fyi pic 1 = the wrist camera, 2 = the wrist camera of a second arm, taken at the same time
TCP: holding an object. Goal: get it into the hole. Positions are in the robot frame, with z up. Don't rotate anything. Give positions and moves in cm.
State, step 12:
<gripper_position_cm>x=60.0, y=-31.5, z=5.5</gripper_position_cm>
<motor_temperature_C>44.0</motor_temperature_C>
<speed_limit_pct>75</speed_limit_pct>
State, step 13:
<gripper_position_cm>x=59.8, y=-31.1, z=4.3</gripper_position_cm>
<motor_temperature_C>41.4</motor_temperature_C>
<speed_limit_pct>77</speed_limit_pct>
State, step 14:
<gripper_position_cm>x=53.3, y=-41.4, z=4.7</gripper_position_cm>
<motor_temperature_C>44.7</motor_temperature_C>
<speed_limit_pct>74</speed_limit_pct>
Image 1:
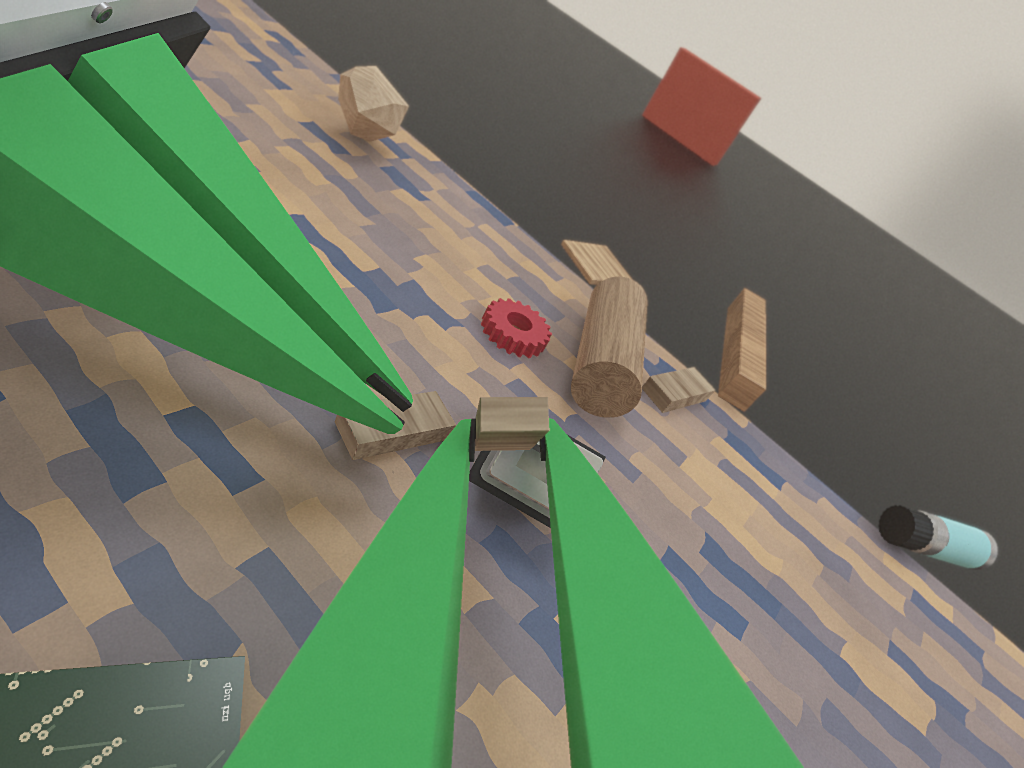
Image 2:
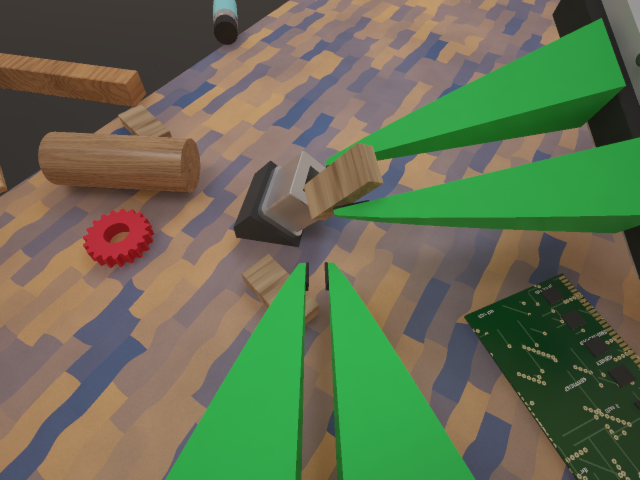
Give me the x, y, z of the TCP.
x=53.3, y=-41.4, z=4.7
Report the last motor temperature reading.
44.7 C
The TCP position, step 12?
x=60.0, y=-31.5, z=5.5
